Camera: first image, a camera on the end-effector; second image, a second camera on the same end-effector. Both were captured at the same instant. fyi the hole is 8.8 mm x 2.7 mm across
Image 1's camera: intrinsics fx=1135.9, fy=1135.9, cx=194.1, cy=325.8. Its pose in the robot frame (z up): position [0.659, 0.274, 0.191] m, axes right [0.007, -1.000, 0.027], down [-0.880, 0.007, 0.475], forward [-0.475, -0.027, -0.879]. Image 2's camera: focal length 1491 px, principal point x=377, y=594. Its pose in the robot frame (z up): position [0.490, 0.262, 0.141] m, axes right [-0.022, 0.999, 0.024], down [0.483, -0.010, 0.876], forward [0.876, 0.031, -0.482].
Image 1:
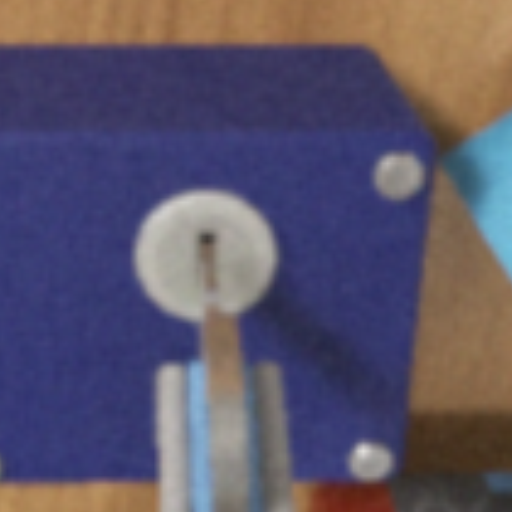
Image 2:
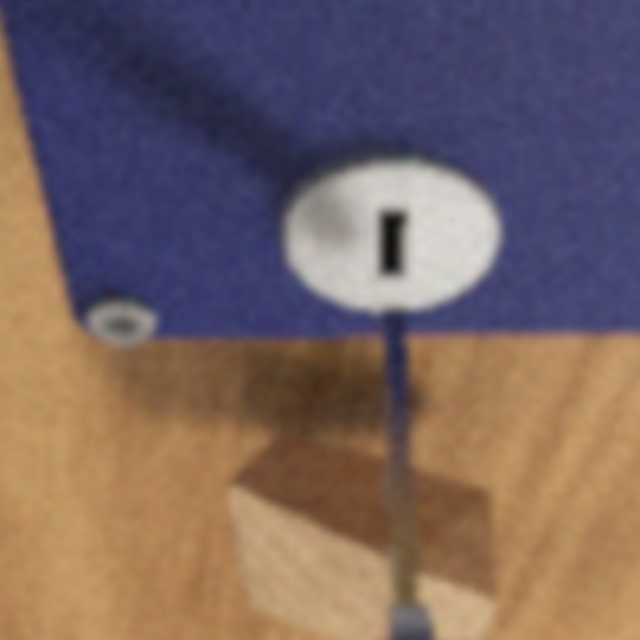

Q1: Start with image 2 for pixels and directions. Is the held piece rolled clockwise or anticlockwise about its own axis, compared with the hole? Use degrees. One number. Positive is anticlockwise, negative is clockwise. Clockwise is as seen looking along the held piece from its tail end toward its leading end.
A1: 2

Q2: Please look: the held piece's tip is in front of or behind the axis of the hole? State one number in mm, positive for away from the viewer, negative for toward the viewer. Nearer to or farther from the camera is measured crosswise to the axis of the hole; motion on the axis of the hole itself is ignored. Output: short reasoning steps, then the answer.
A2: Image 2: leading end at x=393, y=310, hole at x=391, y=243
Image 1: leading end at x=207, y=260, hole at x=206, y=260
Let g be the gap along the axis, d the offset away from image 2's camera, and s the offset to the right in image 2
s ≈ -0.1 mm
In image 2 it looks 5.8 mm out along the axis: 0.74 g + 0.67 d = 5.8
In image 1 it looks -0.1 mm out along the axis: 0.43 g - 0.9 d - 0.03 s = -0.1
Solving: g = 5.4 mm, d = 2.7 mm
Final answer: 2.7

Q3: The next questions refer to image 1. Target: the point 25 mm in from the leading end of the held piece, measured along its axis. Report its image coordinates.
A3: x=214, y=354

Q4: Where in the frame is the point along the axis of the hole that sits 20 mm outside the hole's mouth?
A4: x=212, y=330

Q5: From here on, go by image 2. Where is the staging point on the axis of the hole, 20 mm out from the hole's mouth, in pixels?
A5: x=398, y=426

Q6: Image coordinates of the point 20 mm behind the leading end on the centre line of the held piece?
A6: x=401, y=498

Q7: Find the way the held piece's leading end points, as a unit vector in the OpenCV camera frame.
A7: [-0.03, -0.88, 0.48]

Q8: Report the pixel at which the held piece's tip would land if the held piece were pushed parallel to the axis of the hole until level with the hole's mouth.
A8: x=391, y=263

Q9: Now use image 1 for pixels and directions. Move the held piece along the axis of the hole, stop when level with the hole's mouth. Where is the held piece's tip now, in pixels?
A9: x=206, y=243
